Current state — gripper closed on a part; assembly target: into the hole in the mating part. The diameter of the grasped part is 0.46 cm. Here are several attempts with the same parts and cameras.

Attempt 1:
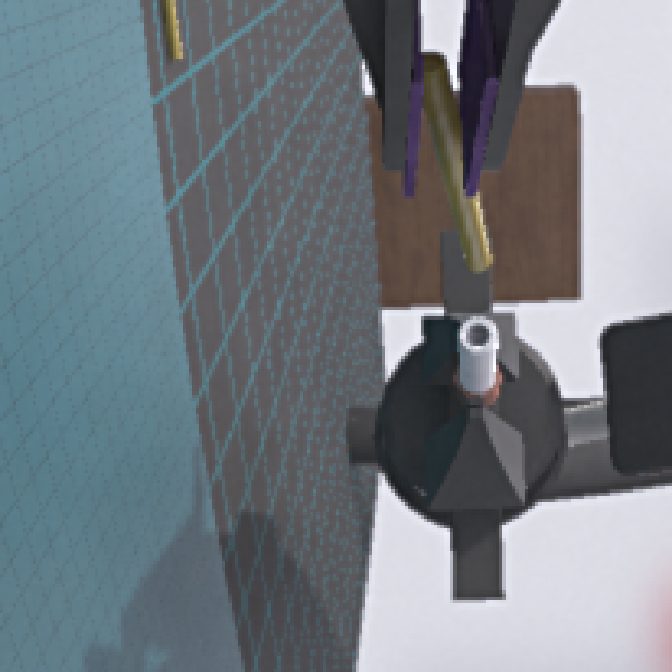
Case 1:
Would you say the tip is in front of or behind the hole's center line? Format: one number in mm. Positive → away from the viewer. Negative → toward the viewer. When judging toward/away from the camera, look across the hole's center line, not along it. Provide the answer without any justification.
-2.3
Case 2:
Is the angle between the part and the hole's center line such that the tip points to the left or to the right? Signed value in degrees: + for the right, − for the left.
6
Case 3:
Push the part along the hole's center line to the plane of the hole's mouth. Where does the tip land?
(477, 344)

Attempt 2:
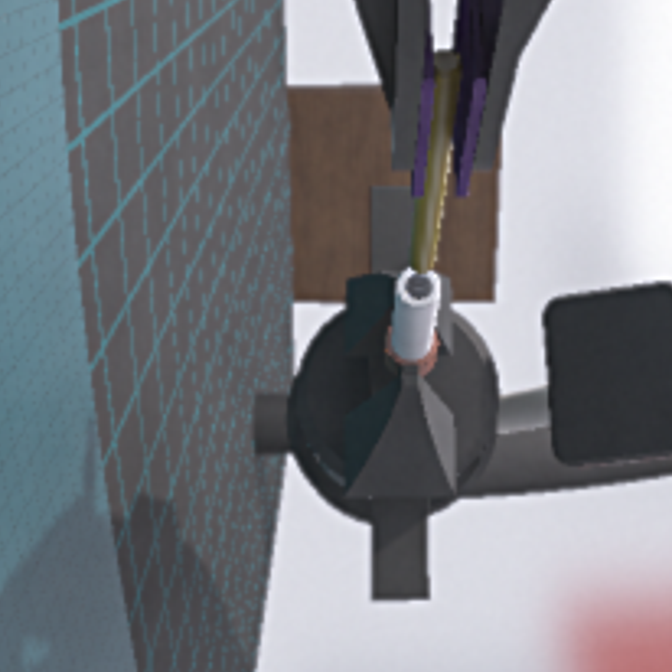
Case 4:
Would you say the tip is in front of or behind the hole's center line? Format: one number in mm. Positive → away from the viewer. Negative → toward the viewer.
0.0
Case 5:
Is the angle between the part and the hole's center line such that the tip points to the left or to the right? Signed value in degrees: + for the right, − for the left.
0
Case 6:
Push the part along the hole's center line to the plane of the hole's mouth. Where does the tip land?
(418, 286)

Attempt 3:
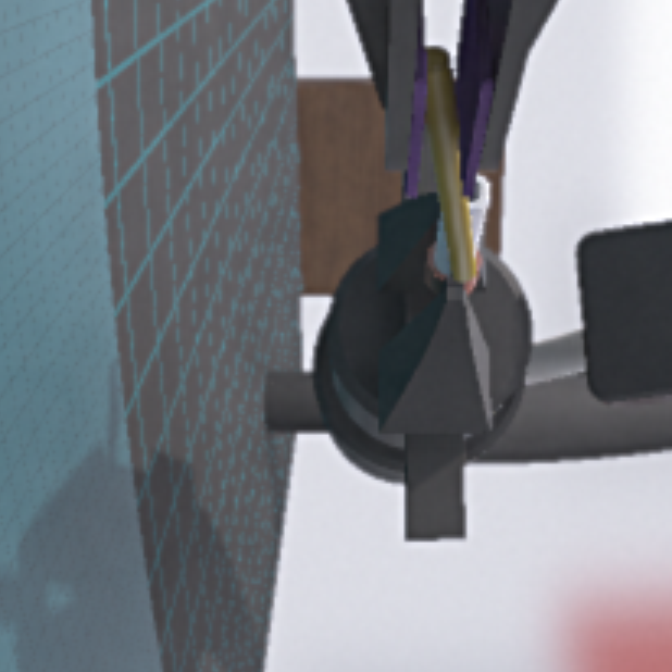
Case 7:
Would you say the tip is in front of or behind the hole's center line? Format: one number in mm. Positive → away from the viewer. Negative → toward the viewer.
-17.1
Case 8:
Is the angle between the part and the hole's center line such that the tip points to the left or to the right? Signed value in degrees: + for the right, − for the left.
9
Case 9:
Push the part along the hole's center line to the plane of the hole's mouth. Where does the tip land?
(464, 273)

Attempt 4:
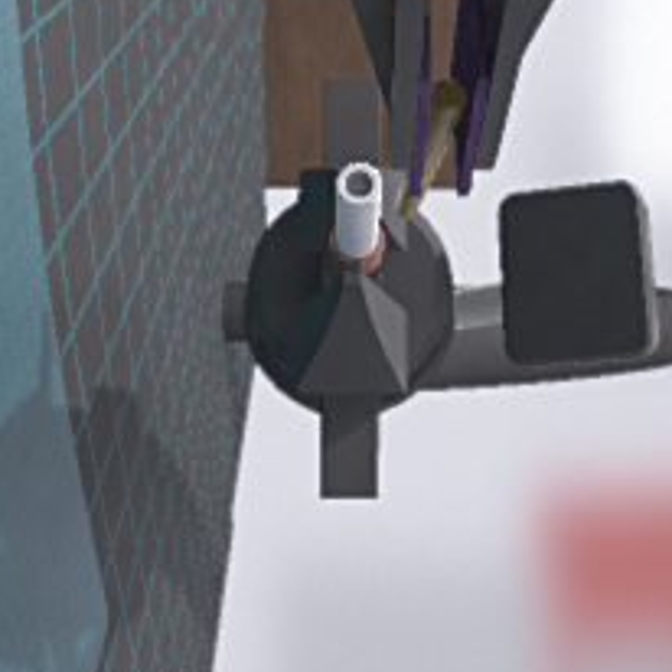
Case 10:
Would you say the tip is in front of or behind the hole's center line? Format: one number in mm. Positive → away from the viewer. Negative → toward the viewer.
-3.8
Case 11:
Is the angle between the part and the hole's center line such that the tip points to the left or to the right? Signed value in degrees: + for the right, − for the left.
-2
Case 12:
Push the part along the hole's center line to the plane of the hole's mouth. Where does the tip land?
(406, 207)

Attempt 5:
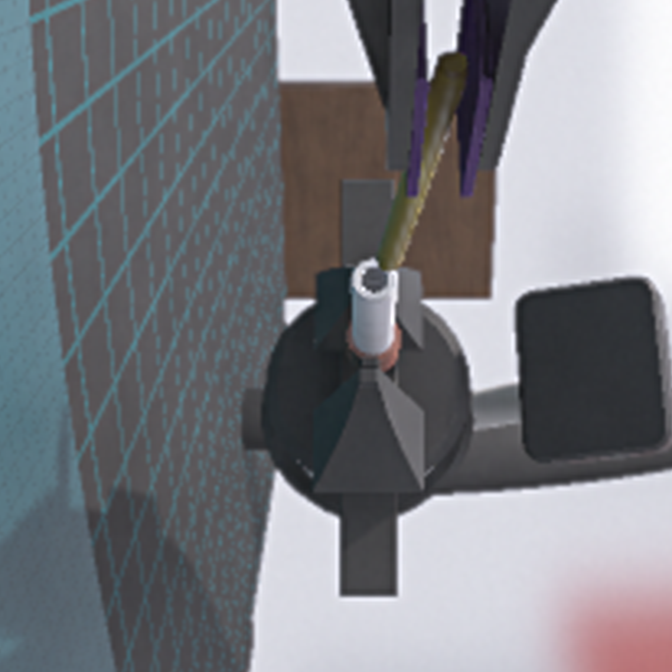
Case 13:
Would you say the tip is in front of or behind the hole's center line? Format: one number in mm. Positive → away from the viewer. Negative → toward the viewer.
0.0
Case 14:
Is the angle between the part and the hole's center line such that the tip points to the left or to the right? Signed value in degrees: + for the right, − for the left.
-7
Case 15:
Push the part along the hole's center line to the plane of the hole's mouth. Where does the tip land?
(387, 280)

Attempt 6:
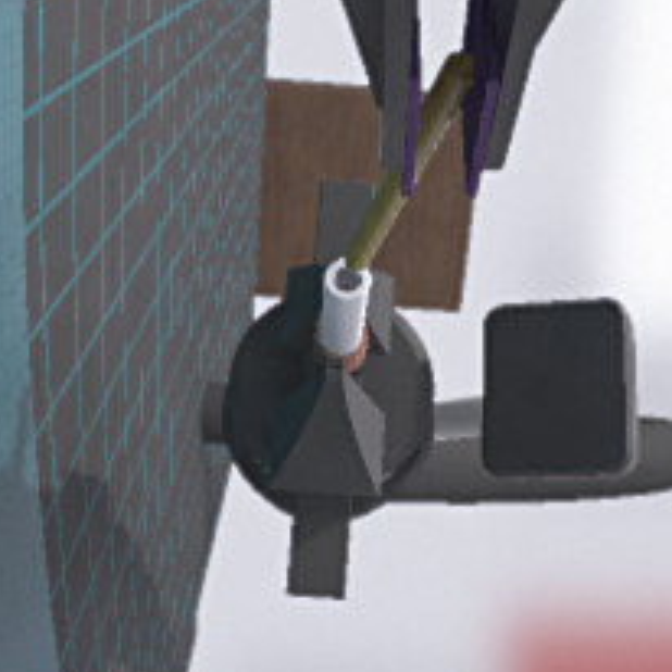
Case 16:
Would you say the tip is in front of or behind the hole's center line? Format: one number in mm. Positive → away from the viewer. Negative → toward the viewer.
-0.1
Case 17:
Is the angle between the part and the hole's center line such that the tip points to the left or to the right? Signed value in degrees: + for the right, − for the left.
-10
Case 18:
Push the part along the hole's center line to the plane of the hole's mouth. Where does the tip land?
(353, 280)

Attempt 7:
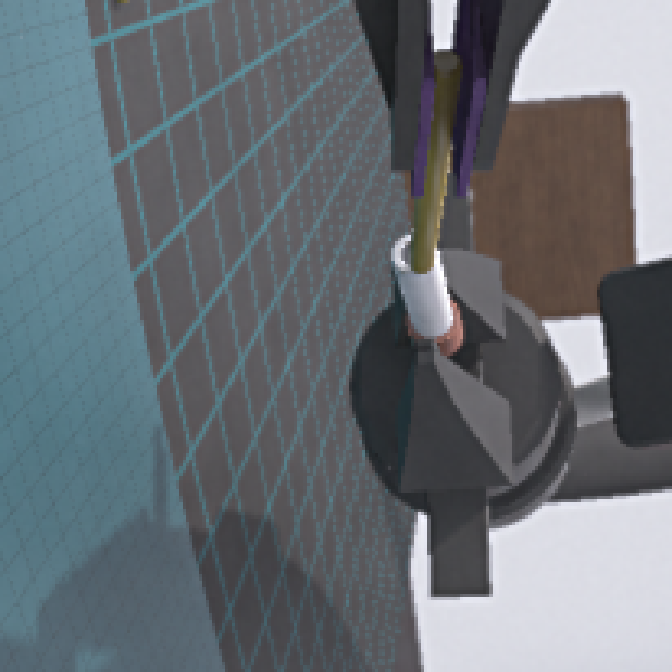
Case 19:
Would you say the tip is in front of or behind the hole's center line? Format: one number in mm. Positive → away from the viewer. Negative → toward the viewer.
-2.8
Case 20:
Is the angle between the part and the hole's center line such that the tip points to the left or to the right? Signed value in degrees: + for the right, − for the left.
-9
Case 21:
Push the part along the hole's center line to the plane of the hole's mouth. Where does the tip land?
(421, 265)

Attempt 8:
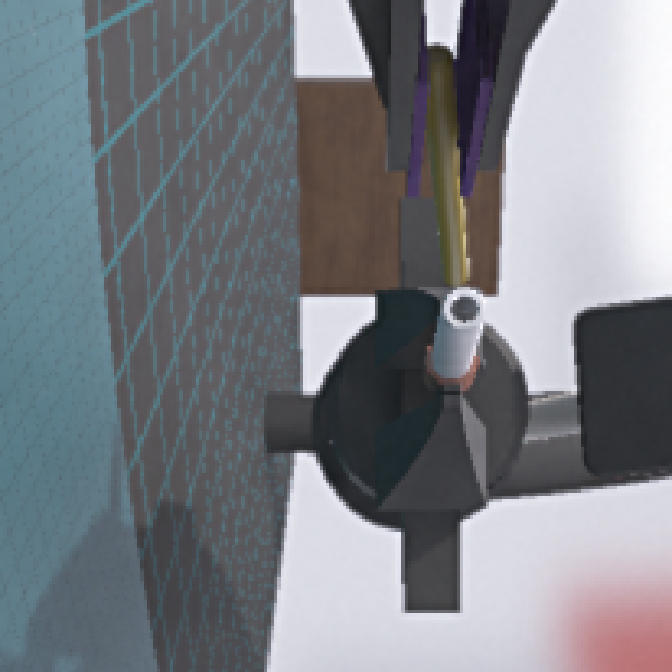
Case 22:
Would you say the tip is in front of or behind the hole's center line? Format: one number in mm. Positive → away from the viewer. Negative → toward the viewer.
1.1
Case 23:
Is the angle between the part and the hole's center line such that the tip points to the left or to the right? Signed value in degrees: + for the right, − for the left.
8
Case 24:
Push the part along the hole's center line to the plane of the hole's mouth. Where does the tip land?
(450, 300)
